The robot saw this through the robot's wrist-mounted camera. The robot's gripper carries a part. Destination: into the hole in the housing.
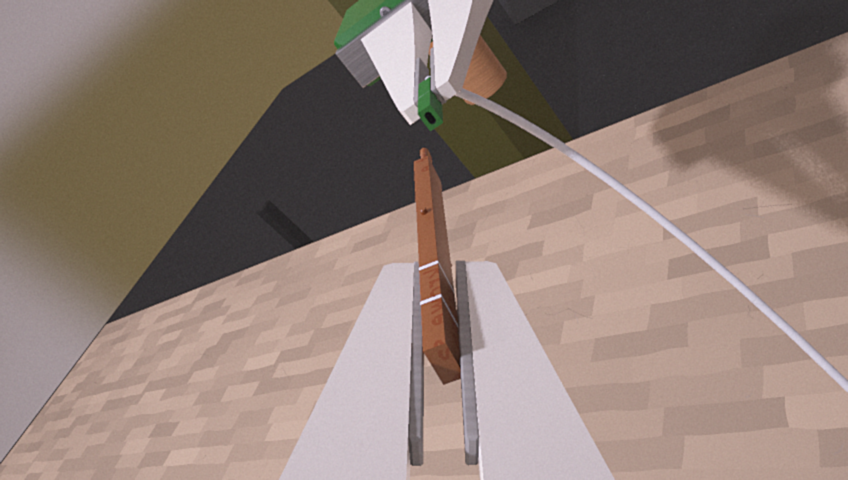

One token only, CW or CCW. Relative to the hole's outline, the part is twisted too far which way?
CW

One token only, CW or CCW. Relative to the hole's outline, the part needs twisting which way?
CCW

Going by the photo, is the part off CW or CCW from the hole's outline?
It's off 11.6° CW.

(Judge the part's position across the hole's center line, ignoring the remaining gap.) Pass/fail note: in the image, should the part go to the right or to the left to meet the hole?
To the right

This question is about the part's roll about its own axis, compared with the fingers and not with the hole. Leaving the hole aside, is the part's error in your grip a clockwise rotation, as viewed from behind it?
No

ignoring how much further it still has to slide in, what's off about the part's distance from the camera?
it's too close

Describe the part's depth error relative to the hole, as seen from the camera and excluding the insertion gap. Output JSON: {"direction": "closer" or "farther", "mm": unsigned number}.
{"direction": "closer", "mm": 2.3}

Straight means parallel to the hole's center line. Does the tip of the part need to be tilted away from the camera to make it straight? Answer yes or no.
no

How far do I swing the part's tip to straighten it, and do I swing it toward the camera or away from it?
1.7°, toward the camera

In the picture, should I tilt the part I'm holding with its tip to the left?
No

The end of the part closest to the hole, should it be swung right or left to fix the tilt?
It should be swung right.

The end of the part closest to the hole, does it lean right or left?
It leans left.
